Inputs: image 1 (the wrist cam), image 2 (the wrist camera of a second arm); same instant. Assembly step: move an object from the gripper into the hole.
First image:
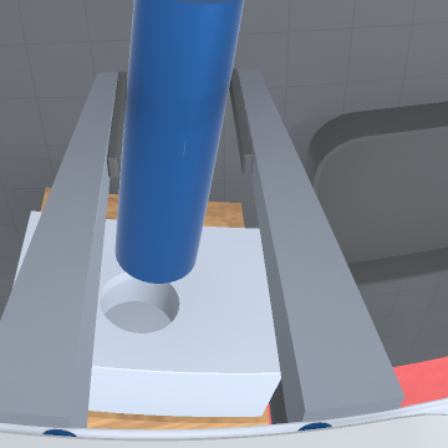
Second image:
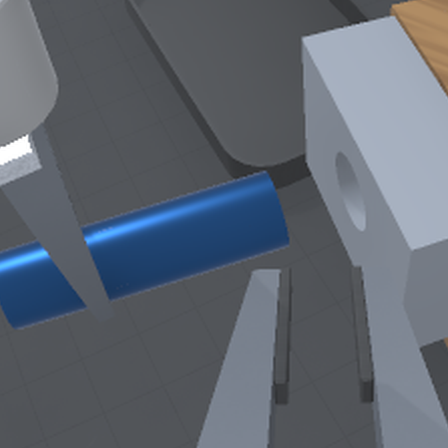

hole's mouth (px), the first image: [139, 301]
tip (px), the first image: [155, 252]
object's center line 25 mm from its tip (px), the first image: [162, 202]
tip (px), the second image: [276, 208]
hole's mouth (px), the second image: [350, 191]
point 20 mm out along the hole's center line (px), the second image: [298, 207]
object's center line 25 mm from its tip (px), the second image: [210, 229]
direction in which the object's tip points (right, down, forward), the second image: [0.94, -0.29, 0.19]
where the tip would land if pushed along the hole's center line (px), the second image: [346, 187]
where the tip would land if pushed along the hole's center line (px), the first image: [149, 296]
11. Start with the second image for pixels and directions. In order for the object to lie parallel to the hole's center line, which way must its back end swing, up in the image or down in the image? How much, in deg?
1° up
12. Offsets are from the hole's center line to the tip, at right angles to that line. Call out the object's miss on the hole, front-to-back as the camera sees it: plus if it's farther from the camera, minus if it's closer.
+4.2 mm
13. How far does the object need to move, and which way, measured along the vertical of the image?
1.6 mm toward the bottom
